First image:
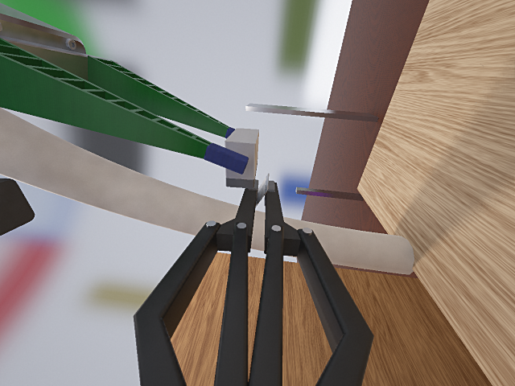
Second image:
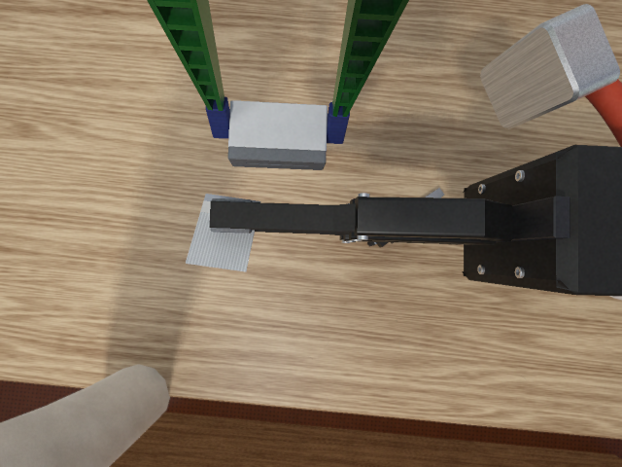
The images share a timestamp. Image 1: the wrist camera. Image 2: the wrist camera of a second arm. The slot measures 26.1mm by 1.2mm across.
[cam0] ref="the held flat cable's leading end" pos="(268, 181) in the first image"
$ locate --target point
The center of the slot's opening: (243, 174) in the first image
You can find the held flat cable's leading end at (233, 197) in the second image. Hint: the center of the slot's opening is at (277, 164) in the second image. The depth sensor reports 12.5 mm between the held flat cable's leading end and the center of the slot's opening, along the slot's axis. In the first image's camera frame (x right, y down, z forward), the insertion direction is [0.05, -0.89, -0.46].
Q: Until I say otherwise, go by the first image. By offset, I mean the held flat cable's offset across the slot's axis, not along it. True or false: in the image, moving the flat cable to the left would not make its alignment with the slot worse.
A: True
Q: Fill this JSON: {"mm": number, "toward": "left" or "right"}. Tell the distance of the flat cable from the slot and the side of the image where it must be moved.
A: {"mm": 17, "toward": "left"}
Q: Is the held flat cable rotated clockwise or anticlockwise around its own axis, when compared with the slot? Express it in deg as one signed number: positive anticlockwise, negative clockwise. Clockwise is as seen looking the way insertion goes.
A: 0
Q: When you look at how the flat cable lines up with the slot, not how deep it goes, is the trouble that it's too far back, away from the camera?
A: Yes
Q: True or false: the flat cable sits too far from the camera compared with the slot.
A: True
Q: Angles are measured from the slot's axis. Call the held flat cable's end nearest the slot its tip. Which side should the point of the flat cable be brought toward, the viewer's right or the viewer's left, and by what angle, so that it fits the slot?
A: The viewer's left, 26°
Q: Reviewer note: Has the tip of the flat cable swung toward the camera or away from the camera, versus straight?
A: The tip has swung 8° toward the camera.
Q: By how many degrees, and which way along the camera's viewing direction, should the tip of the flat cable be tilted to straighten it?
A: 8° away from the camera
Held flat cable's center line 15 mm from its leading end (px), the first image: (258, 195)
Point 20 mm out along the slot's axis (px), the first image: (243, 201)
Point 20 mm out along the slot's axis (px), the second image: (275, 212)
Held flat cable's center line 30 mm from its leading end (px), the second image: (218, 255)
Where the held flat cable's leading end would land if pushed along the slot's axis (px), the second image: (234, 170)
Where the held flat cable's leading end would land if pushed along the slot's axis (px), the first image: (269, 165)
